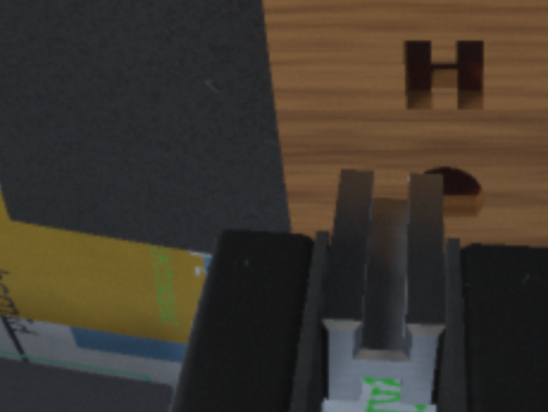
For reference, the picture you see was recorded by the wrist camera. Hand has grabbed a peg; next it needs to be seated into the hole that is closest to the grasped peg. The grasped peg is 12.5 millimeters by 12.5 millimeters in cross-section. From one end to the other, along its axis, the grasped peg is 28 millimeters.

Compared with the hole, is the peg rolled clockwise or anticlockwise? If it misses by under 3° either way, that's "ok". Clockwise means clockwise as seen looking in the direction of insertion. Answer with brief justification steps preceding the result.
Across its tip, its midline runs from [346, 205] to [432, 210]
Matched to the hole, that would run from [347, 208] to [432, 207]
So it's rolled about 5° clockwise
=> Clockwise
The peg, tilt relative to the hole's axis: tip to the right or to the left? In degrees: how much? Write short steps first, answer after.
Tip at [389, 207]
20 mm back along its center line: [383, 318]
If it were straight, that would be at [375, 314]
The difference has a component of 8.2 px to the right
At about 9.08 px/mm, that's 8.2 / 9.08 = 0.9 mm
Its rear end leans asin(0.9 / 20) = 3° that way, so its tip points to the left
=> Left, 3°
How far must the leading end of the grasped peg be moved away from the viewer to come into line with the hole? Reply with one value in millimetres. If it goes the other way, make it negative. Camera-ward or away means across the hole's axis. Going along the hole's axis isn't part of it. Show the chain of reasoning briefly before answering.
Tip at [389, 207], hole at [444, 75]
Gap along the axis ≈ 36.3 mm
Pushed straight in, it lands at [407, 76]
Its miss has a component of 4.1 px away from the viewer
Scale that way ≈ 5.45 px/mm
Offset = 4.1 / 5.45 = 0.8 mm
=> -0.8
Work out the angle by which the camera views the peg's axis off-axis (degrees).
38°
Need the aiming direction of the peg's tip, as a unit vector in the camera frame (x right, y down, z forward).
[-0.01, -0.58, 0.81]
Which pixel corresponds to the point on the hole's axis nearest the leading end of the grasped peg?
[436, 207]
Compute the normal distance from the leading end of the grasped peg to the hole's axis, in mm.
6.0 mm
